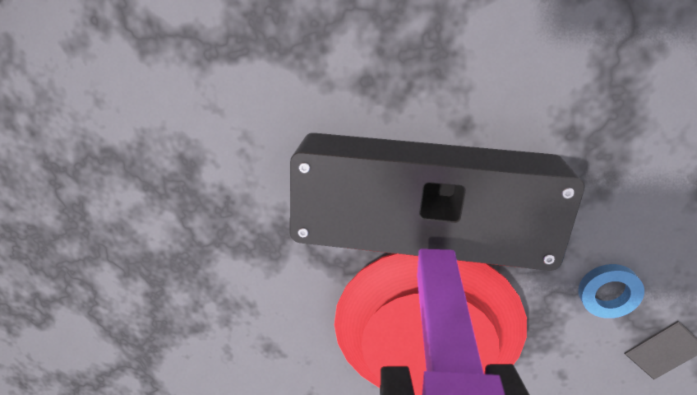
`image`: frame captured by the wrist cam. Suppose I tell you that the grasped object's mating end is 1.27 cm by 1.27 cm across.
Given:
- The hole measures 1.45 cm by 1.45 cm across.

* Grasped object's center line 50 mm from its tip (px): x=452, y=368

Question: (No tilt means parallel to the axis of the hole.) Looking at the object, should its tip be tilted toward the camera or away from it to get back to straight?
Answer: away

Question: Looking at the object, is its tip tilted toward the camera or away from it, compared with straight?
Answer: toward
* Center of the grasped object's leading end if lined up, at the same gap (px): x=443, y=214
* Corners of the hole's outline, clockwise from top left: x=424, y=182, x=465, y=186, x=458, y=222, x=419, y=218

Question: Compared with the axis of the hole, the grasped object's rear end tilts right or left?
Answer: Right

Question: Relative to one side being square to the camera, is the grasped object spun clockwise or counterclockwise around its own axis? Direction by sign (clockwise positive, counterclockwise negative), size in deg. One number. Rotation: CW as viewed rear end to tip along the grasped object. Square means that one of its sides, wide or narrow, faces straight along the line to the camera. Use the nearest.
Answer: 11.9

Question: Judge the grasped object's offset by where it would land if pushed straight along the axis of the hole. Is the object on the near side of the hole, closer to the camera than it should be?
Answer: No
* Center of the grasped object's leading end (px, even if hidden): x=435, y=263
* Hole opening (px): x=441, y=202
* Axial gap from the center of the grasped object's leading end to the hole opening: 9.9 mm
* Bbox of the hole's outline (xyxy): [419, 182, 465, 222]
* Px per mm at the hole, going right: 2.8
